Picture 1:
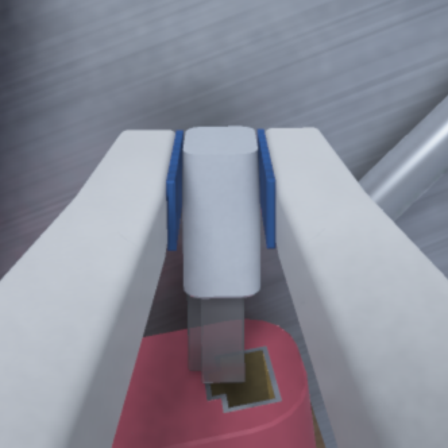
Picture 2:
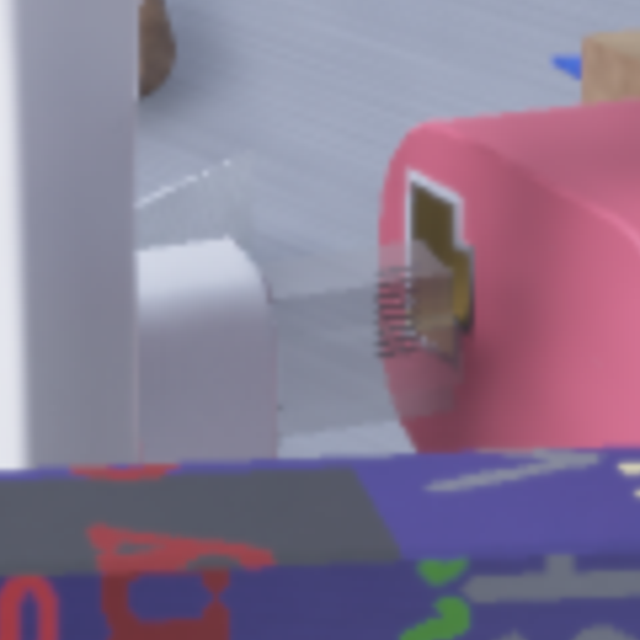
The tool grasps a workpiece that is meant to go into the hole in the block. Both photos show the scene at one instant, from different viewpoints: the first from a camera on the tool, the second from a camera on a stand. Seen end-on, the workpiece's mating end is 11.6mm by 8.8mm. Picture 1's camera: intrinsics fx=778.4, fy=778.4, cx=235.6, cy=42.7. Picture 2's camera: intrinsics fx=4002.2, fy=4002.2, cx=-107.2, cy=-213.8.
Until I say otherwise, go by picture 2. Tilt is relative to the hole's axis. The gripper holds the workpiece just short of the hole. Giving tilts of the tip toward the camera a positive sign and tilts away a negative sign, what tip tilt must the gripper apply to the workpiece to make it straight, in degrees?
-9°
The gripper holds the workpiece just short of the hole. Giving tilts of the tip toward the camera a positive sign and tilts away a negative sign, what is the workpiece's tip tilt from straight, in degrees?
+9°
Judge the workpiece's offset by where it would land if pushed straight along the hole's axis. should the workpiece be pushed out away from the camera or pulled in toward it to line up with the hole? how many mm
pushed out away from the camera, 1.8 mm
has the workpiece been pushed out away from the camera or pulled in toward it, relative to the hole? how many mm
pulled in toward the camera, 1.8 mm
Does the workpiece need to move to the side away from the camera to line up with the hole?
Yes
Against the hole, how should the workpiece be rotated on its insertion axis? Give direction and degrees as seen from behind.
Anticlockwise 6°
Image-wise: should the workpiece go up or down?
Up
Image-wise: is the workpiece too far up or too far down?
Too far down
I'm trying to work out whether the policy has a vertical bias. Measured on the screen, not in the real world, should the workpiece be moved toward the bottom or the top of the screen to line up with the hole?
Top
